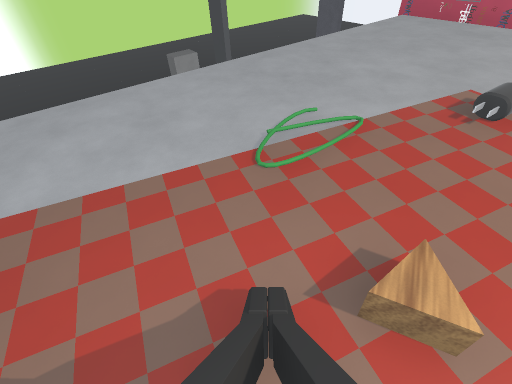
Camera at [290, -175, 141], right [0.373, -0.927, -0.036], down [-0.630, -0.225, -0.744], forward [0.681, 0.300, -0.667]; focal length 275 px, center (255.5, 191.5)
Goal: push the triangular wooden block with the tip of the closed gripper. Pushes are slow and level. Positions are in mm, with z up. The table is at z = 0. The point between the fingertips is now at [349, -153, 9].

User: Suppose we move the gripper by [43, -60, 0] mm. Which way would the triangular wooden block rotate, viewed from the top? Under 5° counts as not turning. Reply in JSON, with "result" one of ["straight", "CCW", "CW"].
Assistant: {"result": "CW"}
